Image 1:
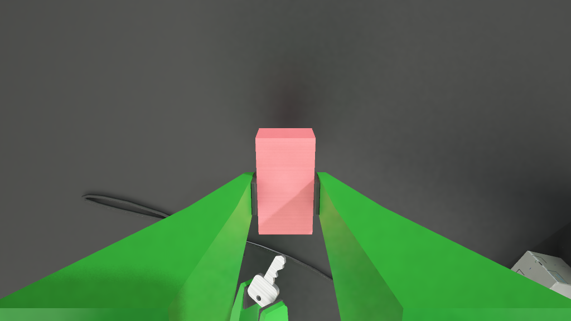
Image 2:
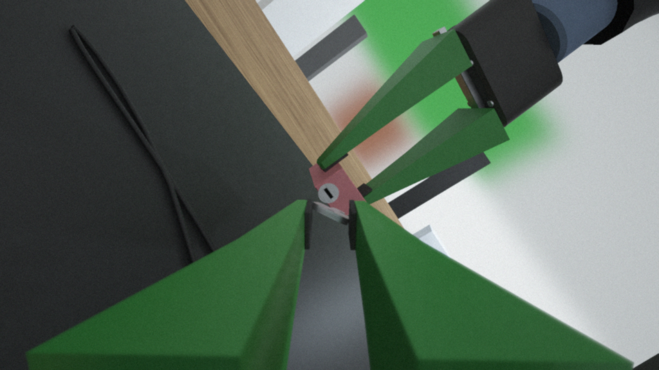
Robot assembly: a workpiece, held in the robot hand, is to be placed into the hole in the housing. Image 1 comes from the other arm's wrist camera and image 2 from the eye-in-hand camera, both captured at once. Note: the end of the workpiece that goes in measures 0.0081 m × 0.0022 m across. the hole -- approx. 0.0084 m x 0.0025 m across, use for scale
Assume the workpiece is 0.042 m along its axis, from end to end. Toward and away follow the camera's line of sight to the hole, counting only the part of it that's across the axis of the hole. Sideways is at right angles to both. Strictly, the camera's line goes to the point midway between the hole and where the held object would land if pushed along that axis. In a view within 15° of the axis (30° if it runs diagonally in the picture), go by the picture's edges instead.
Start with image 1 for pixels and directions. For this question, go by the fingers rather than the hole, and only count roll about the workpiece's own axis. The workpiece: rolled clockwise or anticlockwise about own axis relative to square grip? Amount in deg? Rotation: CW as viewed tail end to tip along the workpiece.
clockwise, 25°

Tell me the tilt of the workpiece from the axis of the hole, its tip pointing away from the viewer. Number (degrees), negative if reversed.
-3

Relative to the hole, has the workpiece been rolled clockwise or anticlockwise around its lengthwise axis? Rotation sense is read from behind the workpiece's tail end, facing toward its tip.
anticlockwise

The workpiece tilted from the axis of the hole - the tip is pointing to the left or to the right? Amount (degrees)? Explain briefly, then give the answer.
Tip at (283, 256)
30 mm back along its center line: (264, 288)
If it were straight, that would be at (283, 293)
The difference has a component of 18.7 px to the left
At about 1.48 px/mm, that's 18.7 / 1.48 = 12.6 mm
Its tail end leans asin(12.6 / 30) = 25° that way, so its tip points to the right
Answer: right, 25°

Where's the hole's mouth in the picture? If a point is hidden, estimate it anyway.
(275, 218)

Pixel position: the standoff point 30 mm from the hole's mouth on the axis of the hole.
(275, 259)

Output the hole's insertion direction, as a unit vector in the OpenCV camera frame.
[0.00, -0.95, -0.33]

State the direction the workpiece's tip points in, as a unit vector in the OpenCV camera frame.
[0.42, -0.84, -0.33]

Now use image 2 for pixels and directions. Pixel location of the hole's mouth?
(328, 193)

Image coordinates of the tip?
(339, 211)

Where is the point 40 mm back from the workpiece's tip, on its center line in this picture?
(329, 213)

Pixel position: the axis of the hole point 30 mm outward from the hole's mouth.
(335, 208)

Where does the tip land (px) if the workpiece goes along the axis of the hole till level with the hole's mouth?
(333, 198)

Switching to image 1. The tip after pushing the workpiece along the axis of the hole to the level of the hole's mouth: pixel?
(283, 219)

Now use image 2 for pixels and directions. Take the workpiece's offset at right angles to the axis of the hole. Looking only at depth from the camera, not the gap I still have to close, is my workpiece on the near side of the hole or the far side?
It's on the far side.

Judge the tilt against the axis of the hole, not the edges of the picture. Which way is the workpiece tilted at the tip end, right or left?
Right

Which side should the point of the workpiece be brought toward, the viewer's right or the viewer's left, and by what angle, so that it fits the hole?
The viewer's left, 7°
